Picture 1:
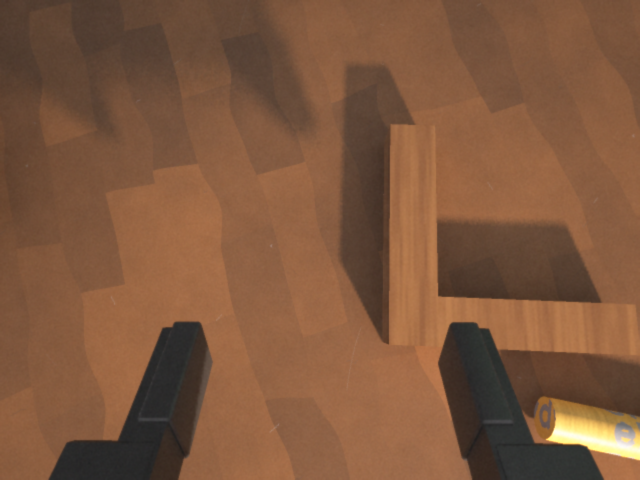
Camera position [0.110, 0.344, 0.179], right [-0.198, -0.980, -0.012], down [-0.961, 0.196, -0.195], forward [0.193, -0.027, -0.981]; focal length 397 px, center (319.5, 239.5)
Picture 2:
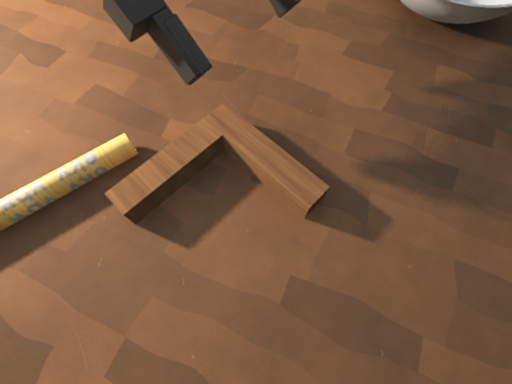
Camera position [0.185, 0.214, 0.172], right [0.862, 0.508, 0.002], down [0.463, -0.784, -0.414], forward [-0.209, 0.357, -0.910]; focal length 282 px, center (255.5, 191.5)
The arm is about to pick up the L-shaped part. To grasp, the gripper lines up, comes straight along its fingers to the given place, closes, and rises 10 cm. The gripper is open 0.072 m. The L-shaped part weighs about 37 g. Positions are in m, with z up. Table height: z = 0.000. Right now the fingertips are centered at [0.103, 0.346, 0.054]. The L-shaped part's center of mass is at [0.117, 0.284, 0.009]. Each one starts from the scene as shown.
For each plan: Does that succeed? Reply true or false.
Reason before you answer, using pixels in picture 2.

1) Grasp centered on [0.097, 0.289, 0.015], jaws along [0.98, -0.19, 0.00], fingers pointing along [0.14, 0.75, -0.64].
Open fingertips: [163, 110] and [238, 170]
Their height above the table: 0.015 m
Way in: clear.
The fingers overlap it by 0.015 m from their tips.
Width at the pads: 0.020 m
Once gripped, the pads press on it head-on.
Weight: about 37 g
Center of mass: [220, 163]
The pads can hold that.
Answer: true

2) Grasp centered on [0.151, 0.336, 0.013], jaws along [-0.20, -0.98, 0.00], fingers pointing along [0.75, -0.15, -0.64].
Open fingertips: [268, 159] and [333, 96]
Their height above the table: 0.013 m
Way in: a finger hits the L-shaped part at [241, 135].
Answer: false

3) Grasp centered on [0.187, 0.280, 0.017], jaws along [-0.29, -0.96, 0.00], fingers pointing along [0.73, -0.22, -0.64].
Open fingertips: [271, 255] and [355, 176]
Their height above the table: 0.017 m
Way in: clear.
The fingers overlap it by 0.013 m from their tips.
Width at the pads: 0.019 m
Once gripped, the pads press on it head-on.
Weight: about 37 g
Center of mass: [220, 163]
The pads can hold that.
Answer: true
